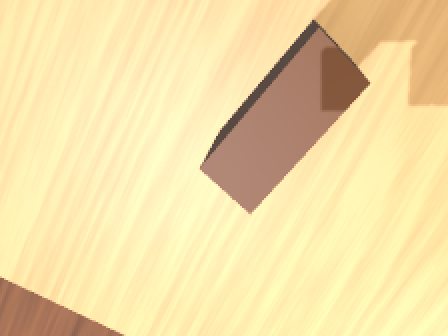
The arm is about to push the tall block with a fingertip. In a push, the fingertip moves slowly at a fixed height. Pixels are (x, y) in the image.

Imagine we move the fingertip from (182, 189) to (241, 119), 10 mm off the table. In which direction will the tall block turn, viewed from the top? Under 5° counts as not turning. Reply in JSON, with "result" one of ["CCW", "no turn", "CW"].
{"result": "CW"}
